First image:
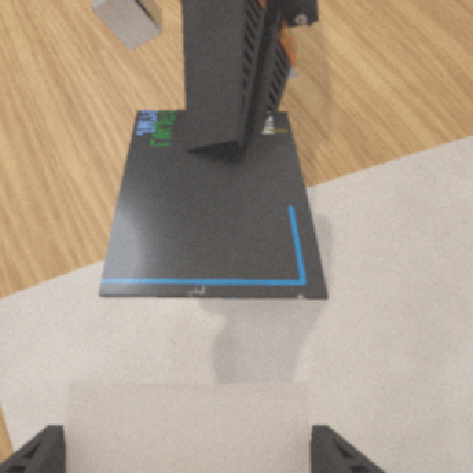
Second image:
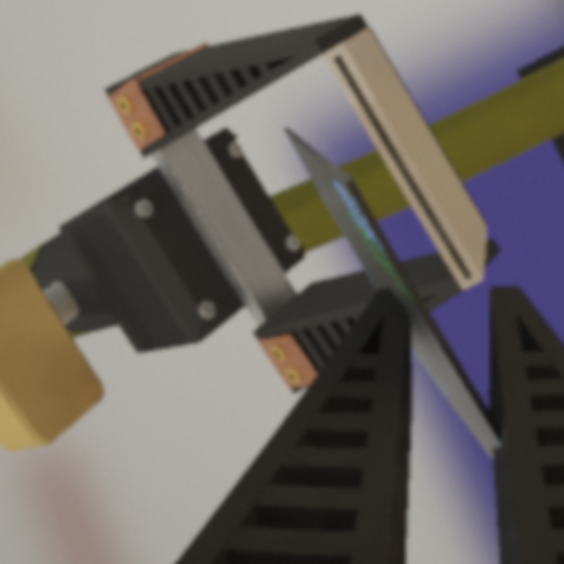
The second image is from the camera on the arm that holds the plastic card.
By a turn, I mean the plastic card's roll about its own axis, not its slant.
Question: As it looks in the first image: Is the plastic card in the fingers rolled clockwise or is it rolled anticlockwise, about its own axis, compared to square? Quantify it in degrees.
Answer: 28° clockwise
